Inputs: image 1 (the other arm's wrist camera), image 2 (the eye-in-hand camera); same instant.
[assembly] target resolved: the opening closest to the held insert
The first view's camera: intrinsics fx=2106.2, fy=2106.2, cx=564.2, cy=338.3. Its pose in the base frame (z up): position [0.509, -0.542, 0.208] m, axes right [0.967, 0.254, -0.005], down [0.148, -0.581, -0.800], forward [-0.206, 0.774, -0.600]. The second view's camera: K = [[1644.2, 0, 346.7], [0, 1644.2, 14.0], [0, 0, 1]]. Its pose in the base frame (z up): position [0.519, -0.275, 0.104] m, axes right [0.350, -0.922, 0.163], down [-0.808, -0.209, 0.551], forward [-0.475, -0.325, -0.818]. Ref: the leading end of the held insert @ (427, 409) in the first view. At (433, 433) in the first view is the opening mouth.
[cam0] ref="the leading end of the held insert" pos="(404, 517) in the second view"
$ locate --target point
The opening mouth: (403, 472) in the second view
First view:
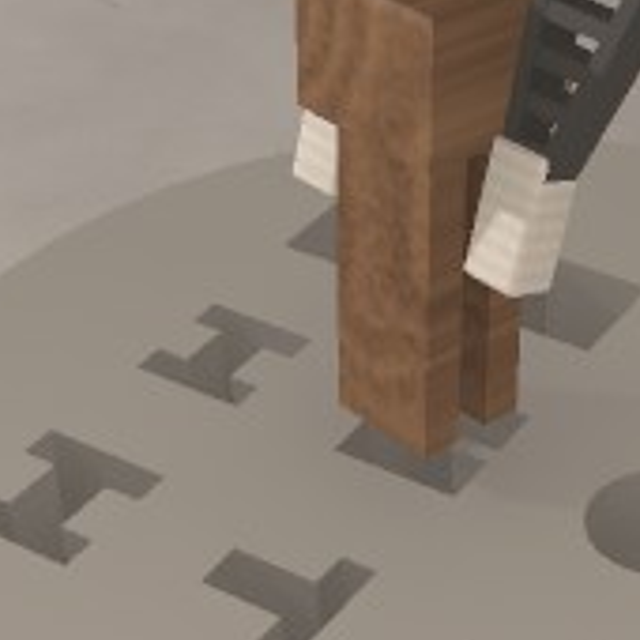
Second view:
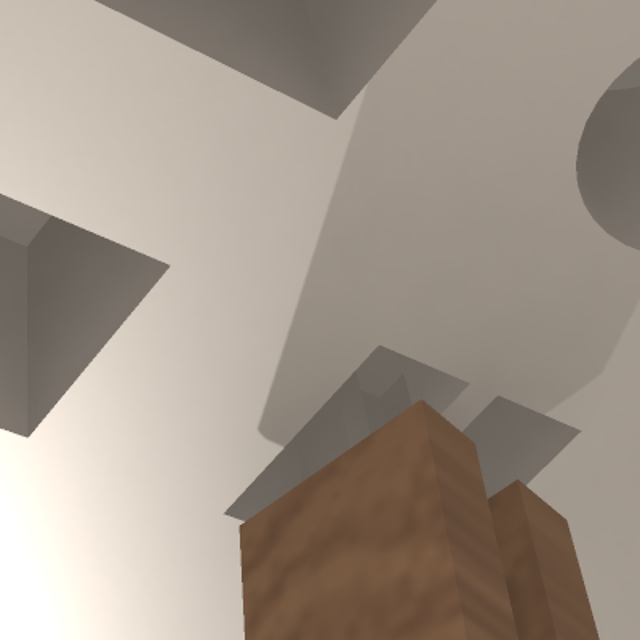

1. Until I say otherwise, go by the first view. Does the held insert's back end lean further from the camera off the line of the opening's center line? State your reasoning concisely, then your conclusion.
Tip at (427, 409)
50 mm back along its center line: (434, 82)
If it were straight, that would be at (409, 96)
The difference has a component of 14.2 px further from the camera
At about 4.02 px/mm, that's 14.2 / 4.02 = 3.5 mm
Its back end leans asin(3.5 / 50) = 4° that way, so its tip points nearer to the camera
Answer: Yes

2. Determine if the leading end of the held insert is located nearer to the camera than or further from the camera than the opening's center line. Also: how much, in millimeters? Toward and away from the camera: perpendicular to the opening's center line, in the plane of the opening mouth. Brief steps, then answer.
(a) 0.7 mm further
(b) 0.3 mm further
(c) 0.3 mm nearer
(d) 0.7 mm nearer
The first view: tip at (427, 409), opening at (433, 433)
The second view: tip at (404, 517), opening at (403, 472)
Let g be the gap along the axis, d the offset away from the first view's camera, and s the offset to the right in the first view
s ≈ -0.6 mm
In the first view it looks 3.3 mm out along the axis: 0.77 g + 0.63 d = 3.3
In the second view it looks -0.8 mm across the axis (right is positive): -0.98 d + 0.2 s = -0.8
Solving: g = 3.7 mm, d = 0.7 mm
Answer: a

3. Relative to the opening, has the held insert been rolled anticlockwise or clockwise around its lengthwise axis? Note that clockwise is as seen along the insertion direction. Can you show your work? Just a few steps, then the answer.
Across its tip, its midline runs from (383, 432) to (469, 387)
Matched to the opening, that would run from (394, 437) to (459, 382)
So it's rolled about 13° clockwise
Answer: Clockwise

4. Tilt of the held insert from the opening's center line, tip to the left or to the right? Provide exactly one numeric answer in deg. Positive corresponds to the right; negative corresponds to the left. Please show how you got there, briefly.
Tip at (427, 409)
50 mm back along its center line: (434, 82)
If it were straight, that would be at (409, 96)
The difference has a component of 25.5 px to the right
At about 7.99 px/mm, that's 25.5 / 7.99 = 3.2 mm
Its back end leans asin(3.2 / 50) = 4° that way, so its tip points to the left
Answer: -4
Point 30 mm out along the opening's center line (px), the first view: (423, 256)
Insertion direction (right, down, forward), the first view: [0.00, 0.80, 0.60]
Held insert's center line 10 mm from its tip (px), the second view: (422, 627)
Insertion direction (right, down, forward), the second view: [-0.16, -0.55, 0.82]
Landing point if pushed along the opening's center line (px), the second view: (394, 478)
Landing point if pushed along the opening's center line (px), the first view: (428, 430)
